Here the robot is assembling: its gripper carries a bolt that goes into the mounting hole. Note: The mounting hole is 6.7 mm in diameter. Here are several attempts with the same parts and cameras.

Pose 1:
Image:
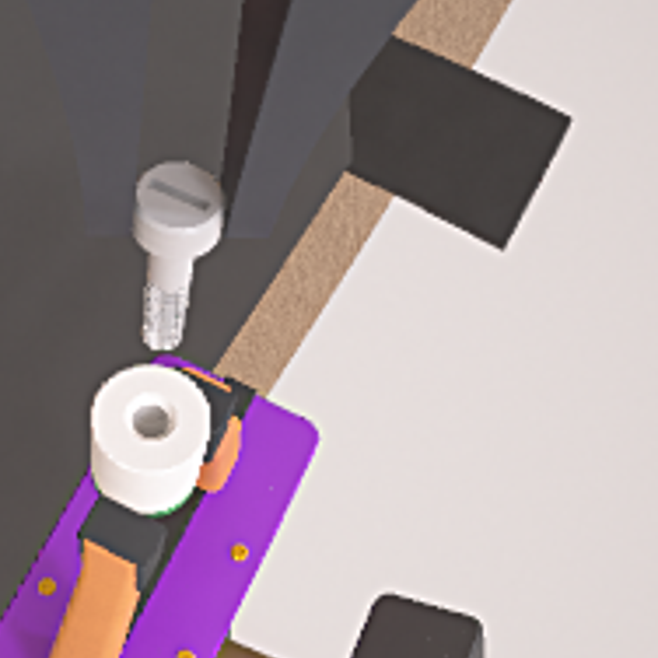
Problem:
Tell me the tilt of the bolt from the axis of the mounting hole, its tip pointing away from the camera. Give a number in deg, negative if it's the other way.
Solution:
0
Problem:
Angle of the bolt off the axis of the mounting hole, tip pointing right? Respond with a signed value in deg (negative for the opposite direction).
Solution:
0
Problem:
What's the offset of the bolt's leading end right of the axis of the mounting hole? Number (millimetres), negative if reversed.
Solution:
0.0
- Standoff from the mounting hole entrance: 29.2 mm

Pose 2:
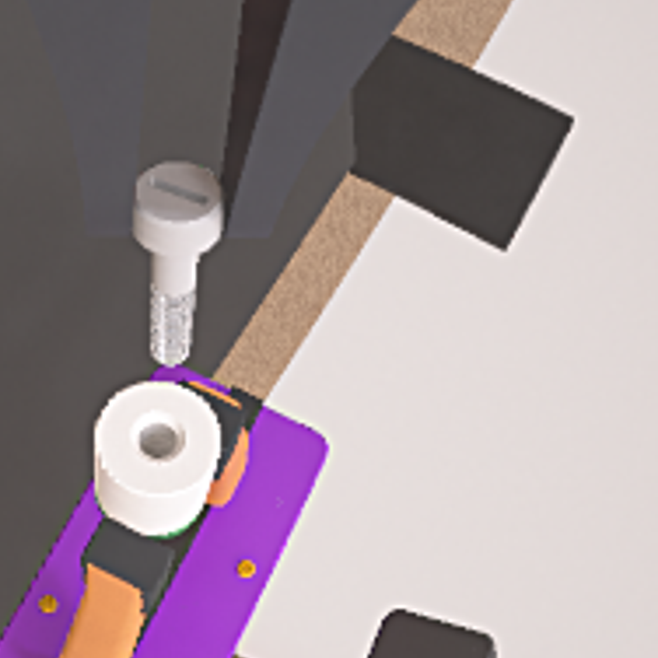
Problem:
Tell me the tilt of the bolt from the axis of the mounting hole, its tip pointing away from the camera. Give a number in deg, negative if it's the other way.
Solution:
-5
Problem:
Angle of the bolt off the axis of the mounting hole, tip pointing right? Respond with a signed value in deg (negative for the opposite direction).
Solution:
3
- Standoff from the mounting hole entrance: 23.2 mm

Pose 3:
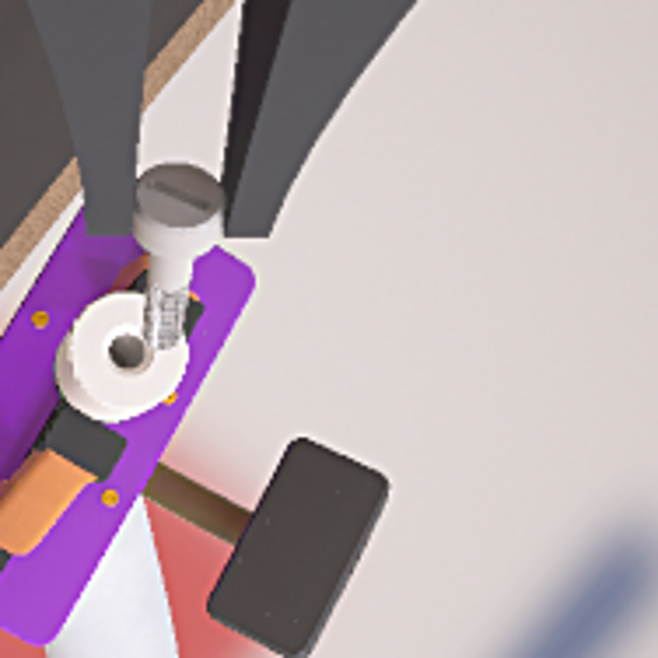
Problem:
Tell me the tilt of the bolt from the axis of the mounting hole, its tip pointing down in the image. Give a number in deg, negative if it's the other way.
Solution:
19
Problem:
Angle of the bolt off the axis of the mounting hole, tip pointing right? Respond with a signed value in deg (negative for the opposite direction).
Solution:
8
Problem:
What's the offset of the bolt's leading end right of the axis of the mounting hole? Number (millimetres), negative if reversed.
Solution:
0.1
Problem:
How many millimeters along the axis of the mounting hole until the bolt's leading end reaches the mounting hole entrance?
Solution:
Unclear when looking along the axis: roughly 21 to 38 mm. A side view would help.

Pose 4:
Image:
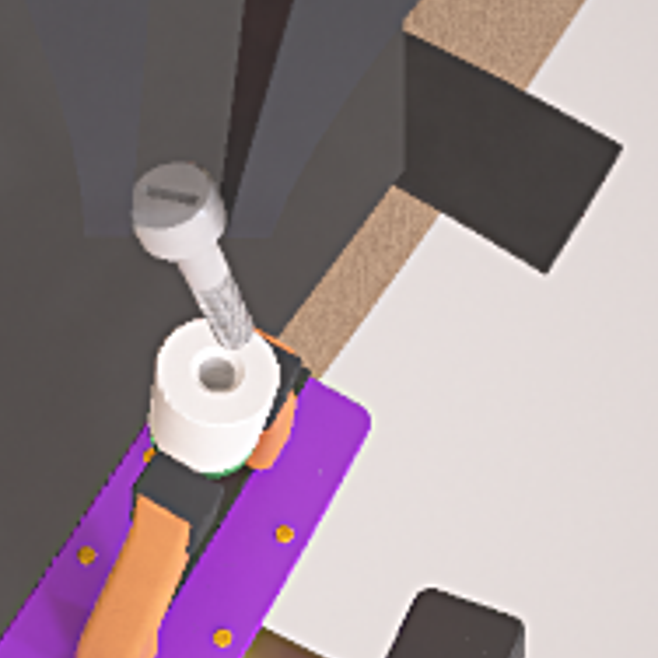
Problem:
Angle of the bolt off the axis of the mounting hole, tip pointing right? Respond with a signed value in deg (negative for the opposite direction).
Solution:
21
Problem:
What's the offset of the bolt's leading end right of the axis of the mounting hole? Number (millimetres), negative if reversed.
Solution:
1.3
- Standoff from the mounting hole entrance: 22.0 mm

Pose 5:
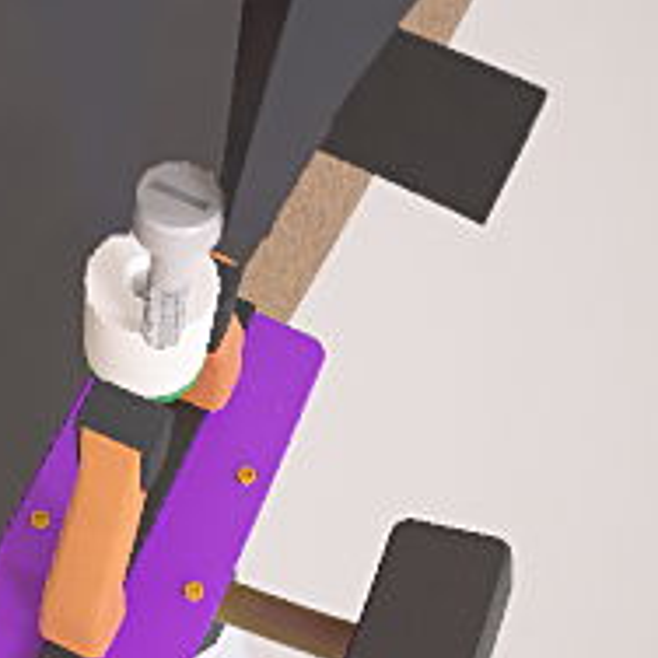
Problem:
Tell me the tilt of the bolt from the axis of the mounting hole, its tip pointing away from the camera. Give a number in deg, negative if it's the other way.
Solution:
0
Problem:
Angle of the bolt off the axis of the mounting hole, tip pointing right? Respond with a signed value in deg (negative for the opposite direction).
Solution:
0
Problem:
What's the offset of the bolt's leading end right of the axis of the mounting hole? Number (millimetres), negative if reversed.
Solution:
2.5
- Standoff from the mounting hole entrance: 2.7 mm

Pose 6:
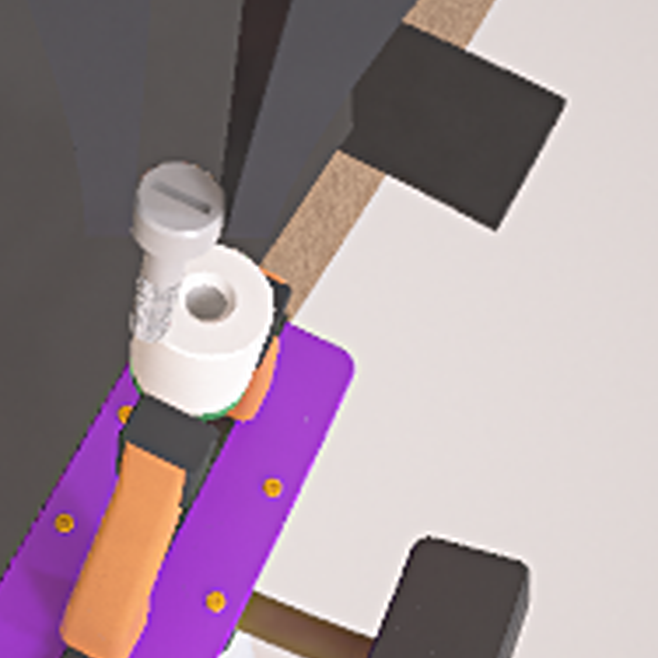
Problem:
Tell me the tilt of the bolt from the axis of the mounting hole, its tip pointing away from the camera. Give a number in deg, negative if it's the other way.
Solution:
1
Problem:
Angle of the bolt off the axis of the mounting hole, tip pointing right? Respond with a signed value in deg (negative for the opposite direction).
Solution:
-3
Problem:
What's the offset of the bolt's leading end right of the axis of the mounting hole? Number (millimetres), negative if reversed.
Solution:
-7.8
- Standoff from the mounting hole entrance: 1.6 mm
